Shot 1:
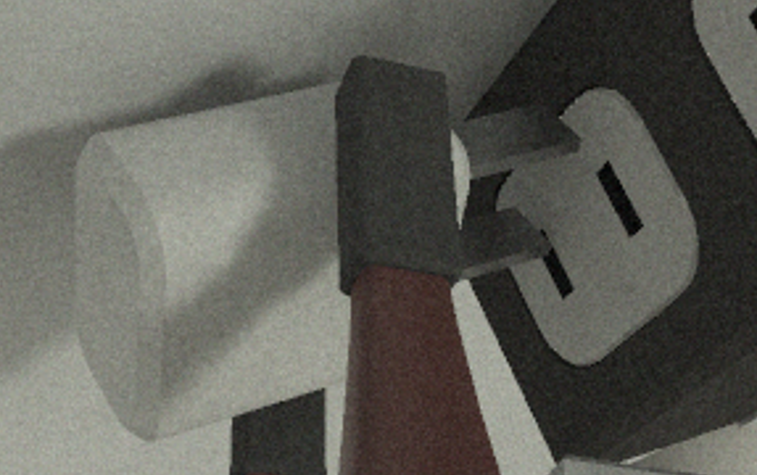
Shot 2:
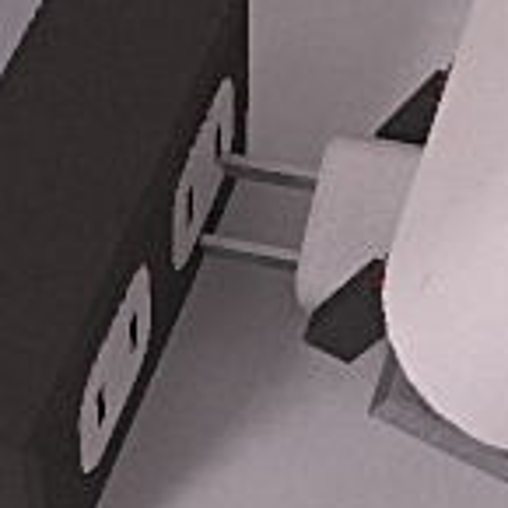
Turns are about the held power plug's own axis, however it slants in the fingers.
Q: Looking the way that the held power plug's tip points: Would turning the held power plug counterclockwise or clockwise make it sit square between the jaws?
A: clockwise
